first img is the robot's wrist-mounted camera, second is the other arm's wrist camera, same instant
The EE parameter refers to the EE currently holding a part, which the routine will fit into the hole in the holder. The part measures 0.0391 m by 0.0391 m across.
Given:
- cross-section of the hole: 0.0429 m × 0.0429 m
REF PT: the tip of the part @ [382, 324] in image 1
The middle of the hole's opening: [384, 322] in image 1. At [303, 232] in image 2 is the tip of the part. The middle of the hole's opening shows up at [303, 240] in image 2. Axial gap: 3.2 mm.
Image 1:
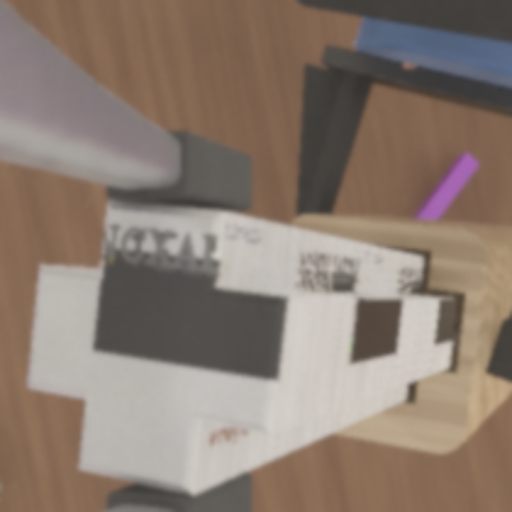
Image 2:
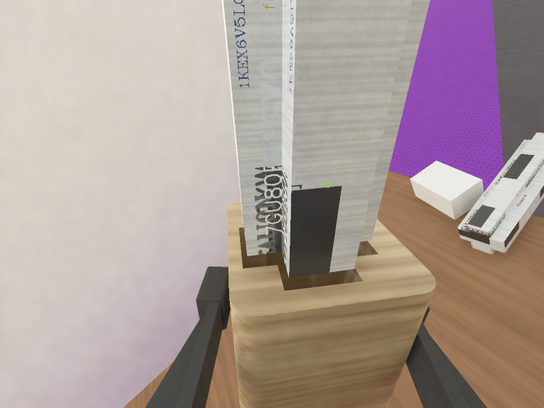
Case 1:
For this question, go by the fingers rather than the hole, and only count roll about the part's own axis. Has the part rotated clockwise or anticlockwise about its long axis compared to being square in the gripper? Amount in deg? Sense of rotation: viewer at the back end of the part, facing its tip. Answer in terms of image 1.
7 deg clockwise
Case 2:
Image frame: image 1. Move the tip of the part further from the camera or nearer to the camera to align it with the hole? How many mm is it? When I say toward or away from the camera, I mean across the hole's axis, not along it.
0 mm
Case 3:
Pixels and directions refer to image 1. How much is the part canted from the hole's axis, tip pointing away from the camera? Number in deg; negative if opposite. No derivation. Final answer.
4
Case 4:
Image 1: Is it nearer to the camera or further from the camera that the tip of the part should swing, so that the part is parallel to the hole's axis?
nearer
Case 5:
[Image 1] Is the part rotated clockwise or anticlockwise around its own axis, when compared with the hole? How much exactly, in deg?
0 deg
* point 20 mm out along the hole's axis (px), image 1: [363, 330]
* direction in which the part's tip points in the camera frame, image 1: [0.39, 0.00, 0.92]
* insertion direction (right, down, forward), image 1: [0.43, -0.07, 0.90]
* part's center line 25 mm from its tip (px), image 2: [307, 163]
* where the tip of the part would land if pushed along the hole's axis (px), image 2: [302, 240]
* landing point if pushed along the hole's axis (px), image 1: [385, 323]
